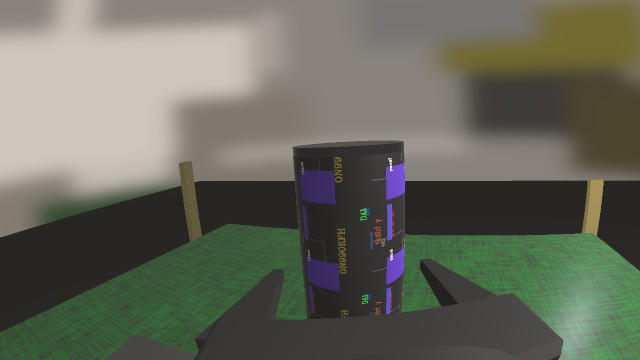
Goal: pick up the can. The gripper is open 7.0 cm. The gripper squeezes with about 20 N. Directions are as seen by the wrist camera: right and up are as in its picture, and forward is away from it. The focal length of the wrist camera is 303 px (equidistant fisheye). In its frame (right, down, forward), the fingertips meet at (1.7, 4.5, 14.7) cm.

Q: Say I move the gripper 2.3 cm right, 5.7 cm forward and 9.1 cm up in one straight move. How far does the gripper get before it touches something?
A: About 4.0 cm

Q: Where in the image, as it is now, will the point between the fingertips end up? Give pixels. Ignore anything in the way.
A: (376, 113)
